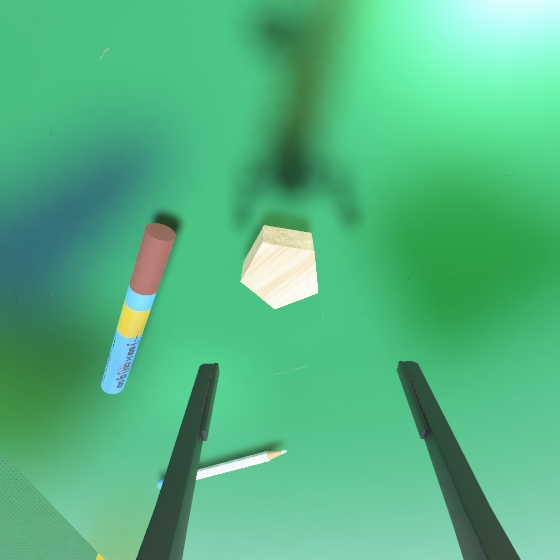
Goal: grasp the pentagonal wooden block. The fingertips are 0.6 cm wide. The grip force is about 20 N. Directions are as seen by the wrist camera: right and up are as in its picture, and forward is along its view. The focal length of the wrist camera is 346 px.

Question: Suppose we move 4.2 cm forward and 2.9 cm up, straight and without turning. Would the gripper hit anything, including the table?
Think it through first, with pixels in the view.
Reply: Path of the gripper's tip: (308, 366) to (302, 296)
Height above the table: 7.2 cm to 2.1 cm
Nothing is in the way.
Answer: No

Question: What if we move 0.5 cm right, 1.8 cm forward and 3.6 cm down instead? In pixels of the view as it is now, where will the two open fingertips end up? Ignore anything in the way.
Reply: (235, 430) and (395, 429)

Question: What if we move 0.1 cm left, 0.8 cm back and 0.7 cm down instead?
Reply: (213, 389) and (401, 387)

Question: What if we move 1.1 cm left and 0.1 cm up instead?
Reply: (194, 365) and (372, 363)

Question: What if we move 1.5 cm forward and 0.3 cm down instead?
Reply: (224, 364) and (387, 363)
